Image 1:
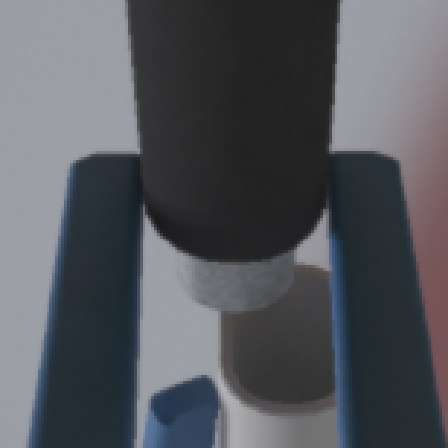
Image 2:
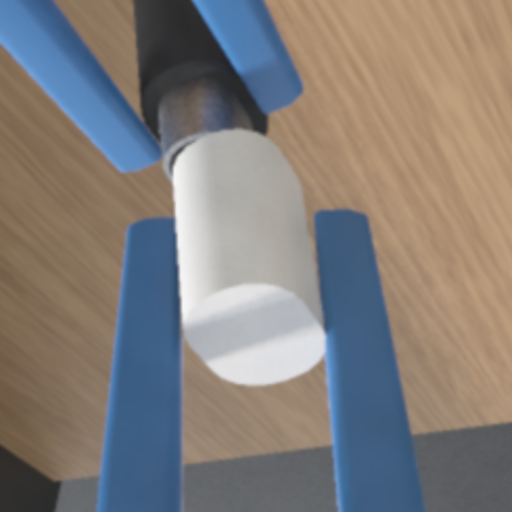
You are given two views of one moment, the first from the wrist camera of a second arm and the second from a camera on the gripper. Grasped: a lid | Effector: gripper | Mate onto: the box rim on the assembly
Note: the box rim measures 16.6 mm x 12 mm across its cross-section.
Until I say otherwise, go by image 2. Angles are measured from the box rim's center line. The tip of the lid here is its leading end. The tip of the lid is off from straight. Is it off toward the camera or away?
away

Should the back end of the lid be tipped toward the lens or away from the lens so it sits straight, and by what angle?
Away from the lens, 2°

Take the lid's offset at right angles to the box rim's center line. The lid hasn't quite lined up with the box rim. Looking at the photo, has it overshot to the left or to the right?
It has overshot to the right.

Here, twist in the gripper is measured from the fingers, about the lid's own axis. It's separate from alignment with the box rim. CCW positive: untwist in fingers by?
-24°

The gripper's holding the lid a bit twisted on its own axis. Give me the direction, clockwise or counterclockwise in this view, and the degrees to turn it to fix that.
Clockwise, 24°

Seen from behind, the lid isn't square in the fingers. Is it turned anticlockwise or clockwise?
anticlockwise

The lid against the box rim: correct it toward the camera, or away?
away

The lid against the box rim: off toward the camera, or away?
toward the camera

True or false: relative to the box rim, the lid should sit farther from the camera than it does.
True
